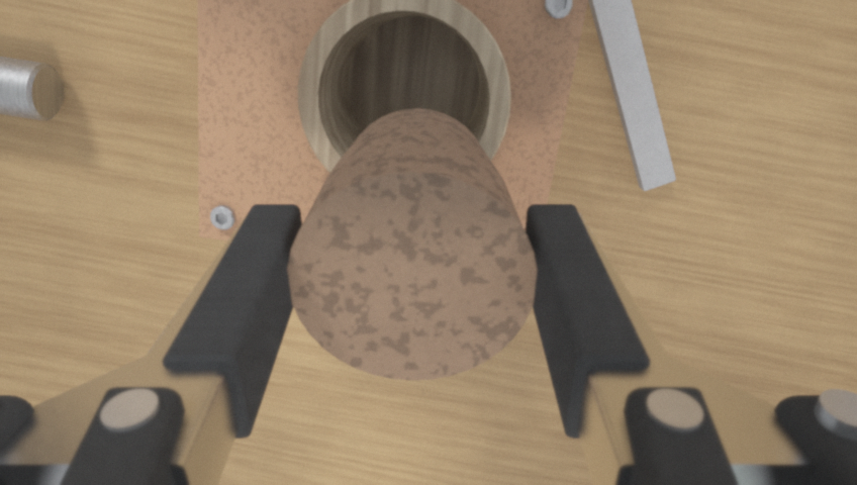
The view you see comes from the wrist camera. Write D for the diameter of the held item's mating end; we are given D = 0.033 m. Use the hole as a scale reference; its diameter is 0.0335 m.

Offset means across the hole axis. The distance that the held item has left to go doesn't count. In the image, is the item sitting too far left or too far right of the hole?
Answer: Right
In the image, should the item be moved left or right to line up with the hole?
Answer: Left
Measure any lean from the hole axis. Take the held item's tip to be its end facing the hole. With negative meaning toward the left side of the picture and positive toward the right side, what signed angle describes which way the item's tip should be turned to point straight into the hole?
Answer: +2°
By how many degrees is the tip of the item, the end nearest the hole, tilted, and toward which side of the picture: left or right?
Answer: 2° to the left
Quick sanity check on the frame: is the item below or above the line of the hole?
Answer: Below
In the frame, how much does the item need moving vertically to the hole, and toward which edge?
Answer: 14.1 mm, toward the top edge
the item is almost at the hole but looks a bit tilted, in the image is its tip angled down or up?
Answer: its tip is angled up.
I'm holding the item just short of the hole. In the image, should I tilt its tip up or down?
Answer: Down
